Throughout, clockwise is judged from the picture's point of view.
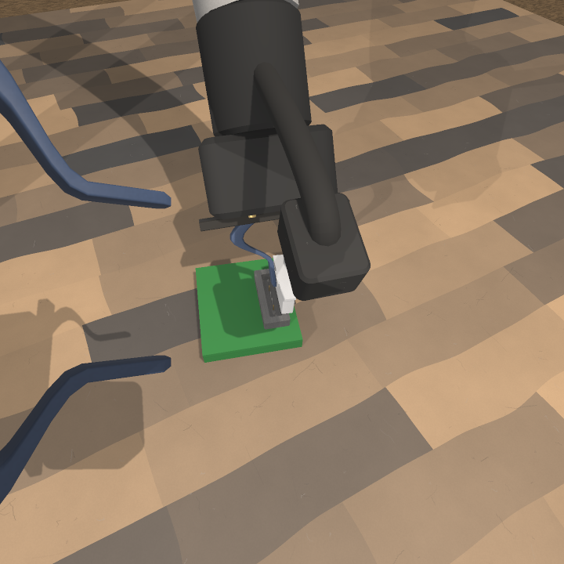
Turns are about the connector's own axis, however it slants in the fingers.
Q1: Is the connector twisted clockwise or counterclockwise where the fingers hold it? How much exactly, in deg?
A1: clockwise, 3.6 deg
